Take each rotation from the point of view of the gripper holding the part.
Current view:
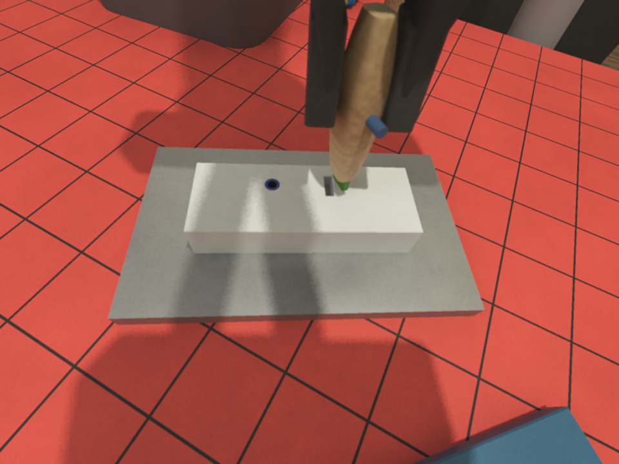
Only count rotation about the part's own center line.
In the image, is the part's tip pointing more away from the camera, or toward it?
Away
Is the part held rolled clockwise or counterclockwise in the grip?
Counterclockwise
